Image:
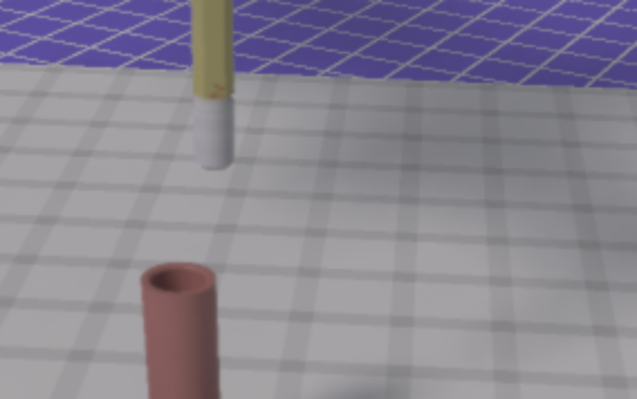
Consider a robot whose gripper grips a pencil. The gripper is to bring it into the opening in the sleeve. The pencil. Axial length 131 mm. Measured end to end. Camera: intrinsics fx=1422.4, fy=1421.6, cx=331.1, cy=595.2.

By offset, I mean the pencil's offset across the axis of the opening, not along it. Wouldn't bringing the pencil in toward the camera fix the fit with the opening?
Yes
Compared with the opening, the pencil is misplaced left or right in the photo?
Right
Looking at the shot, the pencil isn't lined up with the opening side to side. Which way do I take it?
Left
